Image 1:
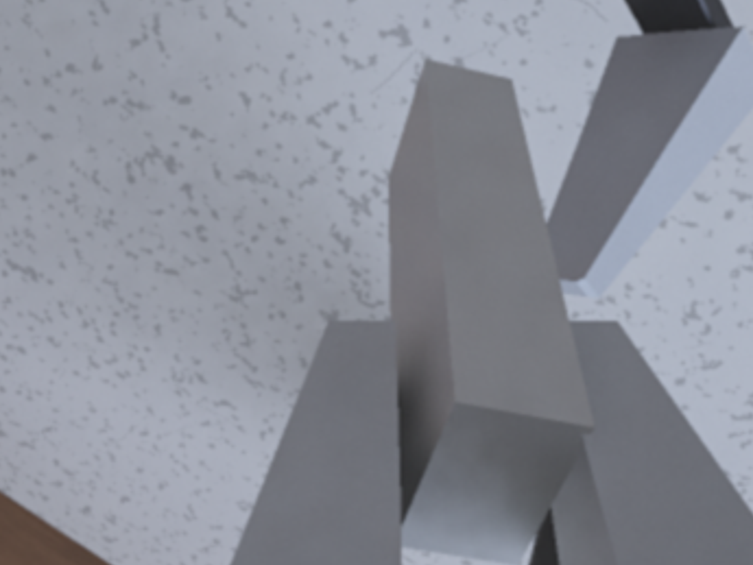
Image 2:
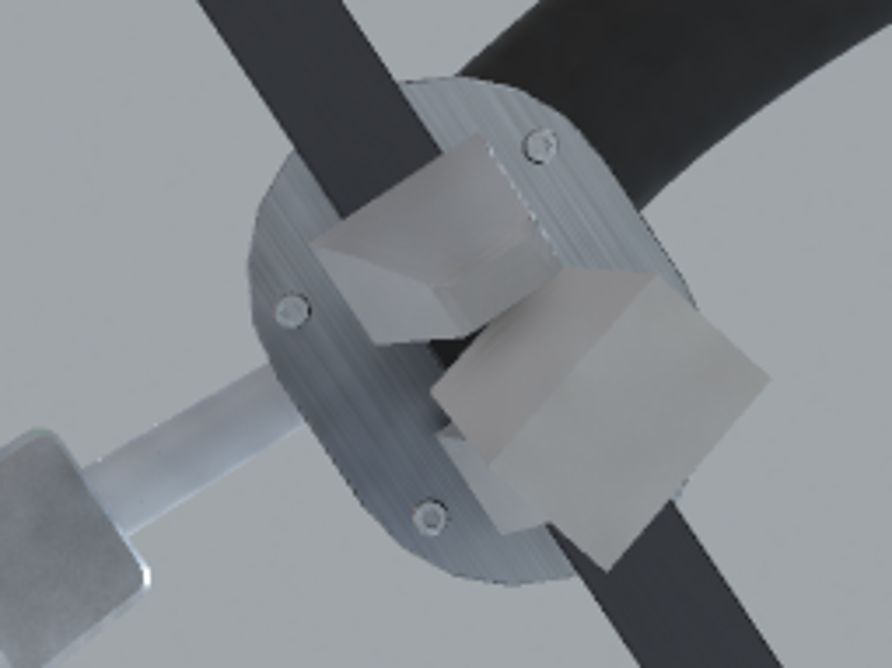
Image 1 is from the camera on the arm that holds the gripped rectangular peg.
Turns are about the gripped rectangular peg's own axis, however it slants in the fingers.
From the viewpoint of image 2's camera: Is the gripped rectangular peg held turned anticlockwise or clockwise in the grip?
anticlockwise

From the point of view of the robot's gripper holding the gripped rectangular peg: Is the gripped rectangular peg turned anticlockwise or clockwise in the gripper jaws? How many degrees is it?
14° clockwise
